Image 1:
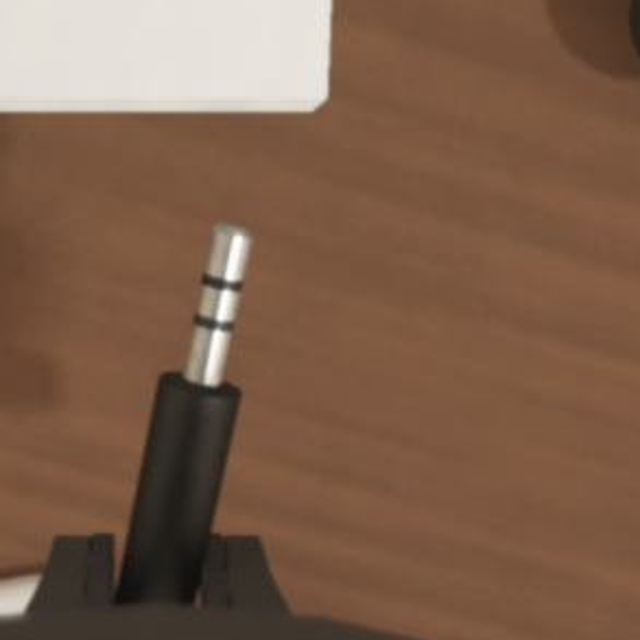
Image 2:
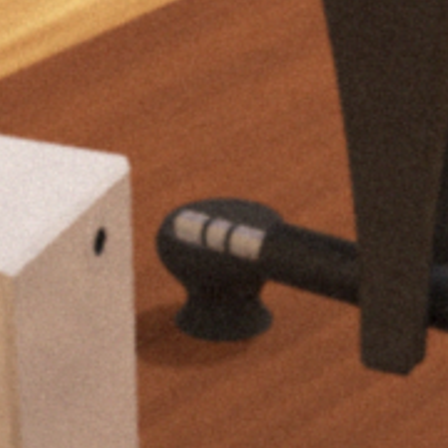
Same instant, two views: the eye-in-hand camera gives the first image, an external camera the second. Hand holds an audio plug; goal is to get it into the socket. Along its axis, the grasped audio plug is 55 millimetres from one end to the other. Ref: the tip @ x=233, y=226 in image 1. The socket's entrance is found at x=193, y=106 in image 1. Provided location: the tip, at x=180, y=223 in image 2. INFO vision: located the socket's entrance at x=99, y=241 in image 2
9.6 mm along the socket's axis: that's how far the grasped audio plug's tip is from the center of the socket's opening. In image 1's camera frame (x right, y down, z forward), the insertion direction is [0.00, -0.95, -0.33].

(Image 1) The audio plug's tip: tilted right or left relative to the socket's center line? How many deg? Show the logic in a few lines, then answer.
Tip at x=233, y=226
30 mm back along its center line: x=165, y=550
If it were straight, that would be at x=227, y=555
The difference has a component of 62.2 px left
At about 10.92 px/mm, that's 62.2 / 10.92 = 5.7 mm
Its back end leans asin(5.7 / 30) = 11° that way, so its tip points right
Answer: Right, 11 degrees

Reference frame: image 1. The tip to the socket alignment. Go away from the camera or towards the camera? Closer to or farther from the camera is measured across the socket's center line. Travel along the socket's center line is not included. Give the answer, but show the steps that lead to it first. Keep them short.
Image 1: tip at x=233, y=226, socket at x=193, y=106
Image 2: tip at x=180, y=223, socket at x=99, y=241
Let g be the gap along the axis, d the offset away from image 1's camera, and s the offset to the right in image 1
s ≈ 3.5 mm
In image 1 it looks 9.7 mm out along the axis: 1.0 g - 0.06 d = 9.7
In image 2 it looks -4.0 mm across the axis (down is positive): 0.85 d - 0.52 s = -4.0
Solving: g = 9.5 mm, d = -2.6 mm
Answer: Away

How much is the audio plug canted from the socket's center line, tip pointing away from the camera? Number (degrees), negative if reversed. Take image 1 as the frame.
1
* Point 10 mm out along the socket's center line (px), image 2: x=172, y=254
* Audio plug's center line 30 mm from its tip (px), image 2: x=386, y=282
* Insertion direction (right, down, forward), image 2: [-0.90, -0.19, 0.40]
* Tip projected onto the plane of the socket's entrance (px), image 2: x=110, y=211
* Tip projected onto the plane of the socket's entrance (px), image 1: x=235, y=108

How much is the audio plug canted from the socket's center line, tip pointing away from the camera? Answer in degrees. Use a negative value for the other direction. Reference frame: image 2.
10

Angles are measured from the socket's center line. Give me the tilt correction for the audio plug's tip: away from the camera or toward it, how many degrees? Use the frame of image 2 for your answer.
Toward the camera, 10°
